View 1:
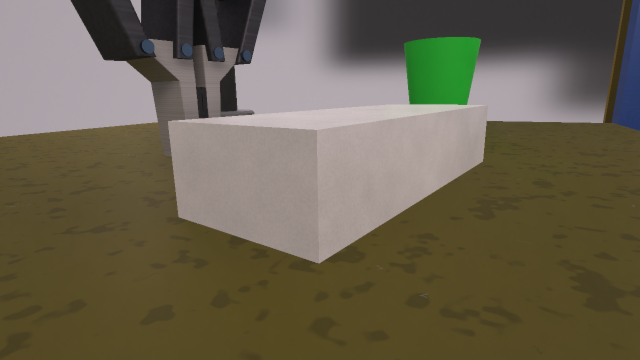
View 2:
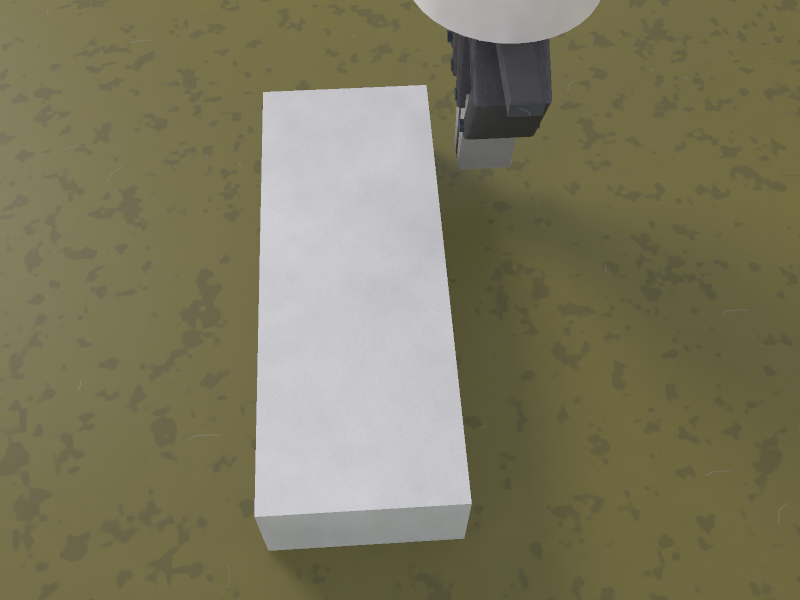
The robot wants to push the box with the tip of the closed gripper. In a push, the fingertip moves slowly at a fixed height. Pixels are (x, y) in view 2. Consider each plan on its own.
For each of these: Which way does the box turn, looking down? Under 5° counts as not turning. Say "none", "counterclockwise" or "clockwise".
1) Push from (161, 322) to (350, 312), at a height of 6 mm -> none
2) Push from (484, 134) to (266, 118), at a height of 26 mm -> counterclockwise
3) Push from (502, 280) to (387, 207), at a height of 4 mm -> counterclockwise
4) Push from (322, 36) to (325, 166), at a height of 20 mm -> none
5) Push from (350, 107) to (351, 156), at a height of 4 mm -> none
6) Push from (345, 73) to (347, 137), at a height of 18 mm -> none
